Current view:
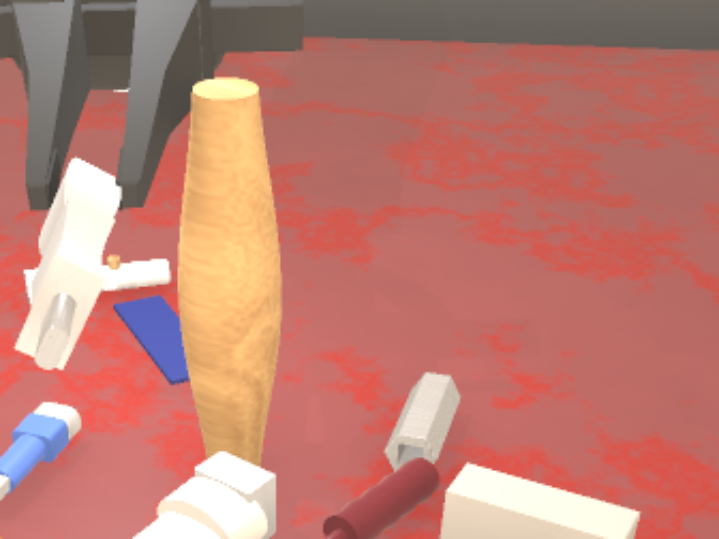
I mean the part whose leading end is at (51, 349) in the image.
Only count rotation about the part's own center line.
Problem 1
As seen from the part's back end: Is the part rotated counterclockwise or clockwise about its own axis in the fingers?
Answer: Counterclockwise

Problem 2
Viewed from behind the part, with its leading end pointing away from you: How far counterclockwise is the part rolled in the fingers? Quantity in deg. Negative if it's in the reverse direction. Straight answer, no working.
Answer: +30

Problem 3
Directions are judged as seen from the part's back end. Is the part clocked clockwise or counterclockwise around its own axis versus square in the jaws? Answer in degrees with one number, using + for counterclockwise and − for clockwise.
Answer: +30
